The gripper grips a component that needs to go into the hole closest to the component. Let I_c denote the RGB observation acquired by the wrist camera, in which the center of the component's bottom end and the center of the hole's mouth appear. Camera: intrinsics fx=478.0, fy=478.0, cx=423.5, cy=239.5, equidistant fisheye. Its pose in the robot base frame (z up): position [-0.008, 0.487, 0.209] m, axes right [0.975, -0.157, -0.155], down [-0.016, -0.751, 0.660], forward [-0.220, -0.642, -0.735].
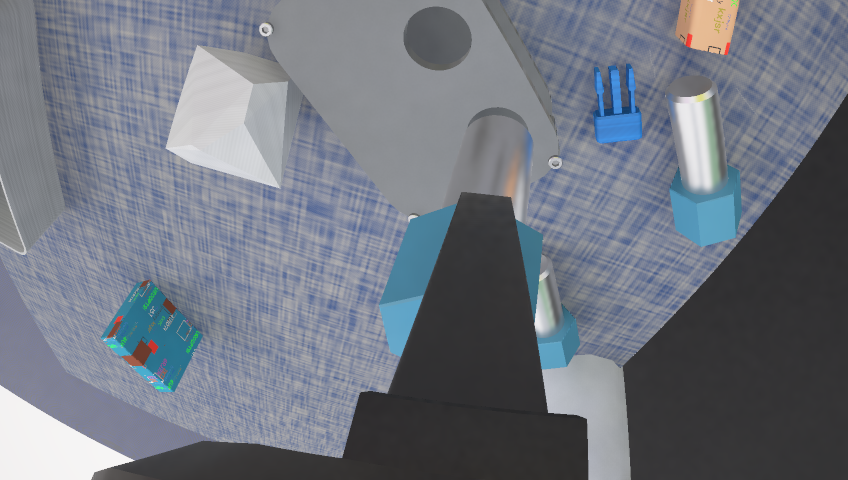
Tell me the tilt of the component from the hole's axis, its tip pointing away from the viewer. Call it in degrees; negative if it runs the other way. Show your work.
Tip at (498, 142)
20 mm back along its center line: (491, 178)
If it were straight, that would be at (496, 175)
The difference has a component of 3.9 px away from the viewer
At about 2.68 px/mm, that's 3.9 / 2.68 = 1.5 mm
Its tail end leans asin(1.5 / 20) = 4° that way, so its tip points toward the viewer
Final answer: -4

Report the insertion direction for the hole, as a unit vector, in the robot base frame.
[0.00, 0.00, -1.00]

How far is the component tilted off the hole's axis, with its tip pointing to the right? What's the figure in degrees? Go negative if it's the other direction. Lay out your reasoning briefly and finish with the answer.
Tip at (498, 142)
20 mm back along its center line: (491, 178)
If it were straight, that would be at (496, 175)
The difference has a component of 5.2 px to the left
At about 3.23 px/mm, that's 5.2 / 3.23 = 1.6 mm
Its tail end leans asin(1.6 / 20) = 5° that way, so its tip points to the right
Final answer: 5

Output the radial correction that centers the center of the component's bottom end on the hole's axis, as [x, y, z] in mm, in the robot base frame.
[-1.7, -9.2, 0.0]

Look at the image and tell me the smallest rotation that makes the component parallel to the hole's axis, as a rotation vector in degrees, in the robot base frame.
[-4, 5, 0]

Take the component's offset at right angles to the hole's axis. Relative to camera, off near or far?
Near

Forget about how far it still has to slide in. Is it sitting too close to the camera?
Yes

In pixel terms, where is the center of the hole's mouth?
(497, 135)

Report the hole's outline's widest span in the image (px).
63

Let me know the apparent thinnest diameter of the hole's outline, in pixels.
54

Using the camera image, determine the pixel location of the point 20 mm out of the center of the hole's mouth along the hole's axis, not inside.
(495, 162)

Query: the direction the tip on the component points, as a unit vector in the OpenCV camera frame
[0.23, -0.70, 0.67]

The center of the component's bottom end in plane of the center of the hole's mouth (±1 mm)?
no

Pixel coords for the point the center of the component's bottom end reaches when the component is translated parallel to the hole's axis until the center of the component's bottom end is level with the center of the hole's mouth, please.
(500, 114)
